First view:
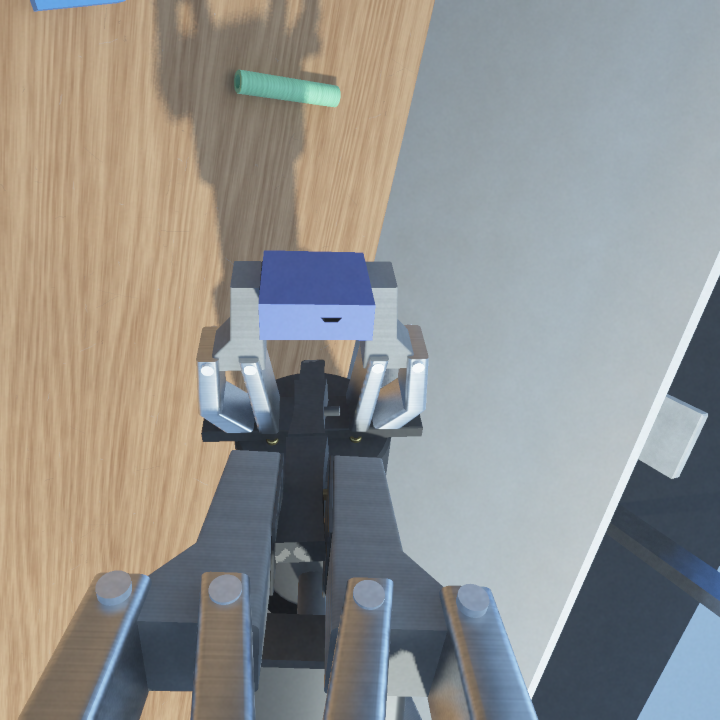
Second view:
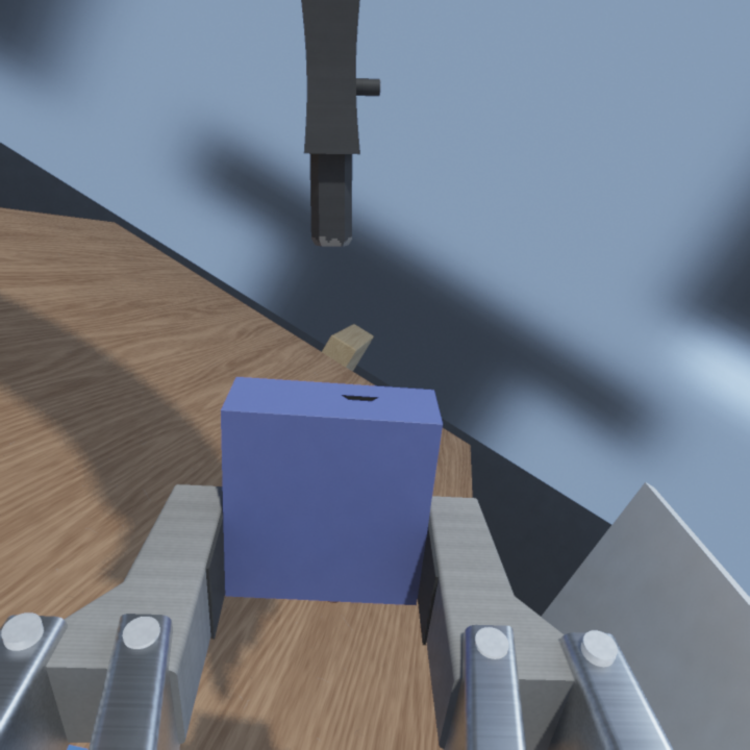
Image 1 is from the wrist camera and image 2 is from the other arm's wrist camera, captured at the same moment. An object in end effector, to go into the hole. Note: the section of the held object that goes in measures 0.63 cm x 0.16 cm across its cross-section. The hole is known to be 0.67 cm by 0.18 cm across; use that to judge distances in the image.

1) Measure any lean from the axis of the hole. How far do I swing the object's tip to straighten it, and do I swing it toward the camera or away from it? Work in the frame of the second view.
3°, away from the camera

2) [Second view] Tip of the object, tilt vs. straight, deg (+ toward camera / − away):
3°

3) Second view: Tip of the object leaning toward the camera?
Yes

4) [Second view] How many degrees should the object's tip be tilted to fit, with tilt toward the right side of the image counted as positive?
-4°

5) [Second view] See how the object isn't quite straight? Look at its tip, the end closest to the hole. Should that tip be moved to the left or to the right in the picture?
Left

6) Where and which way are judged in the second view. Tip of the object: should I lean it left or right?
Left.

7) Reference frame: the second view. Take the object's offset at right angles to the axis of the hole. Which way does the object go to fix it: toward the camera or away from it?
Toward the camera, 2 mm.

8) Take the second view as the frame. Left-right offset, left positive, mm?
6 mm

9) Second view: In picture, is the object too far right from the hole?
No
